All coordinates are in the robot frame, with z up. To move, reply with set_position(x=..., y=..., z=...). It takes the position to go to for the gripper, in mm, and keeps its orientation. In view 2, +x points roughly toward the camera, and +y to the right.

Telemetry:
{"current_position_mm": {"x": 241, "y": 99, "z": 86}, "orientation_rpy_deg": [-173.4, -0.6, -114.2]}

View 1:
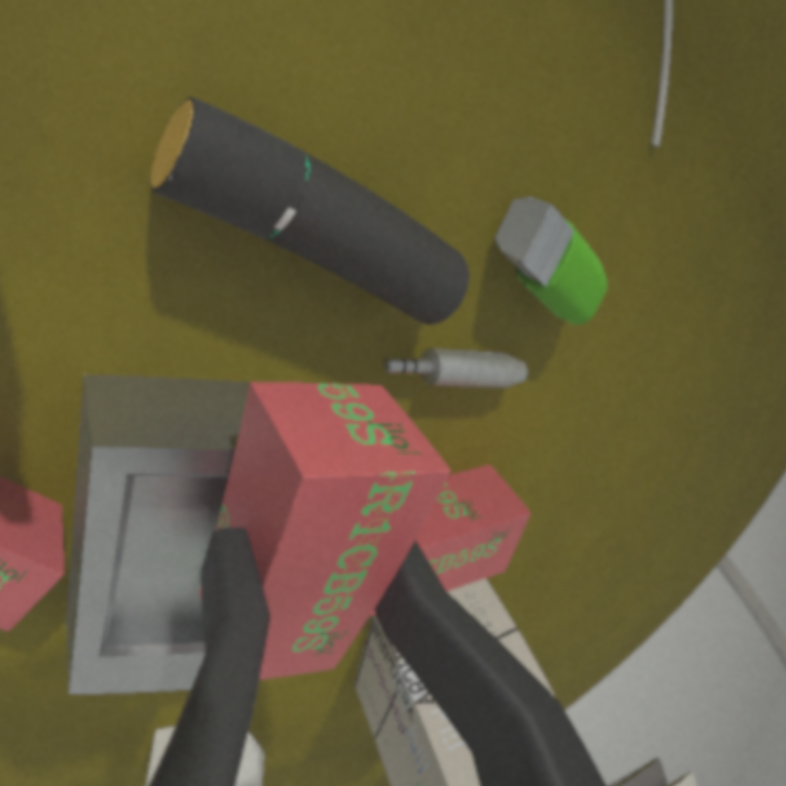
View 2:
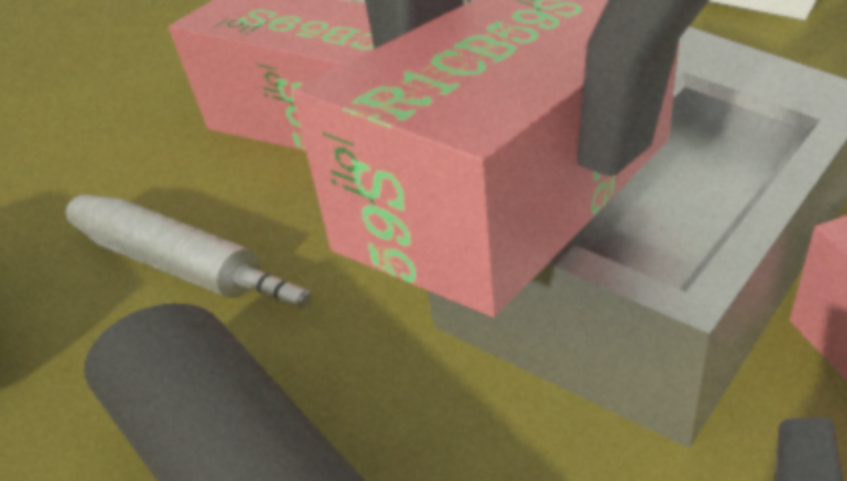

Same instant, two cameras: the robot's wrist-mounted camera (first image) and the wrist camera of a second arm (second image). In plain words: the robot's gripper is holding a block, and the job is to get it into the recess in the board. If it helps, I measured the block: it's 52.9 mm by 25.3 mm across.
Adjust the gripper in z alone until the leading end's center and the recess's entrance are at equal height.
set_position(x=241, y=99, z=84)
